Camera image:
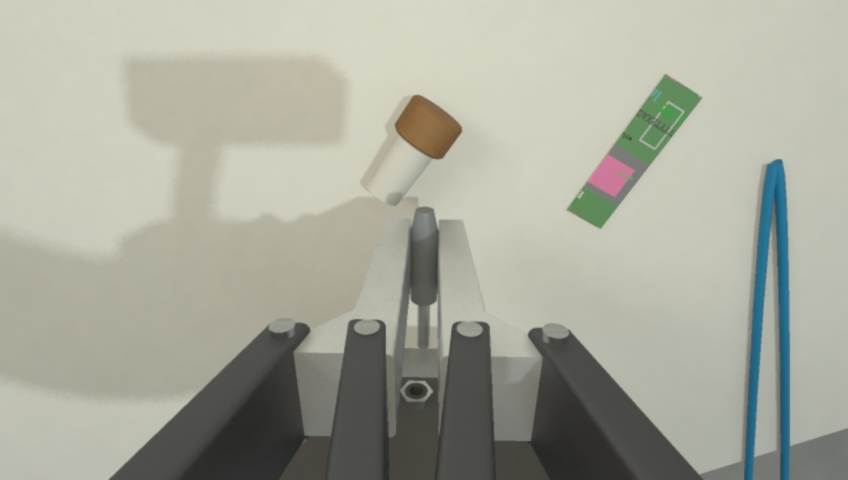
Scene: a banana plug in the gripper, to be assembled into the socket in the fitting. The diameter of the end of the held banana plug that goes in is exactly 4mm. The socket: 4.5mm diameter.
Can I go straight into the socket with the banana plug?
No. Shift the banana plug 2.2 mm left and 7.3 mm closer to the camera. Then push it straight in.
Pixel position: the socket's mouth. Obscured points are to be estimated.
(416, 390)
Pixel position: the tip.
(423, 346)
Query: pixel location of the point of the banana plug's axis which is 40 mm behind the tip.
(424, 233)
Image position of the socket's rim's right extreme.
(423, 390)
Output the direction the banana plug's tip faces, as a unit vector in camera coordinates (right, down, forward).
[-0.01, 0.91, 0.42]
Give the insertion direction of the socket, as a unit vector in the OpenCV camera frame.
[-0.01, 0.91, 0.42]
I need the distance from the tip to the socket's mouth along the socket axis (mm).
11.9 mm
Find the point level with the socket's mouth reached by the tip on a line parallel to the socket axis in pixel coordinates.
(423, 375)
